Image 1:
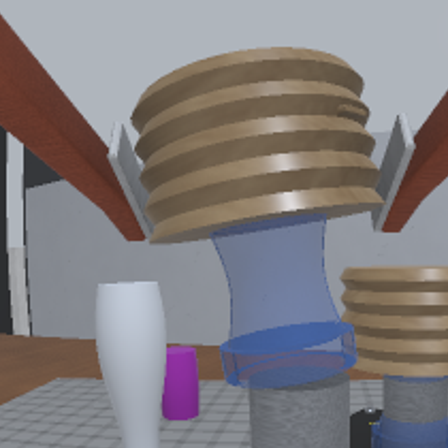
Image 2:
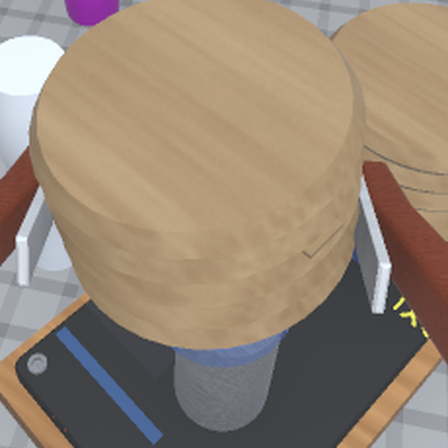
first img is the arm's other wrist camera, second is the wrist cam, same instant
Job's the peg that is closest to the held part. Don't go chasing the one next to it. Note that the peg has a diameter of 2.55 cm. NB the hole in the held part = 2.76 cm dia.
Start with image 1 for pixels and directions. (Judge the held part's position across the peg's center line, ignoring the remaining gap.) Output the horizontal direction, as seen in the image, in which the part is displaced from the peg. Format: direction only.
left

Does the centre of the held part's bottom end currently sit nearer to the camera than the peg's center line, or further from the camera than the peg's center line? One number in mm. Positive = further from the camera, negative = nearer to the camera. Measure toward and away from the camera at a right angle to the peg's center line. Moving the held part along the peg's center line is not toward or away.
0.4

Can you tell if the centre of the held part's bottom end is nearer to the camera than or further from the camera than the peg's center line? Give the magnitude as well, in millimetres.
Further, 0.4 mm

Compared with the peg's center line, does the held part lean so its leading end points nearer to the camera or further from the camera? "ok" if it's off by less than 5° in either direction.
ok

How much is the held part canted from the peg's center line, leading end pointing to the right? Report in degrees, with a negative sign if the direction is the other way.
7

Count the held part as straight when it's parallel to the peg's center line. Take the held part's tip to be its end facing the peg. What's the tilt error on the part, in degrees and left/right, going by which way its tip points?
7° right
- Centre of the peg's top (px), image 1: [298, 377]
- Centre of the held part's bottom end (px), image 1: [291, 368]
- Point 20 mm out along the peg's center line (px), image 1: [297, 297]
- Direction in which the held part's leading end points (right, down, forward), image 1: [0.16, 0.98, 0.14]
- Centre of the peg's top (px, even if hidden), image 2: [231, 303]
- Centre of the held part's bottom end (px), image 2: [223, 296]
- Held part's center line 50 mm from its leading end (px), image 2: [203, 166]
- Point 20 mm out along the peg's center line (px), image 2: [236, 259]
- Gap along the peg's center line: 2.3 mm
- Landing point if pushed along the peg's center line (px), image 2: [223, 301]
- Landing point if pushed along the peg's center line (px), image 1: [291, 377]
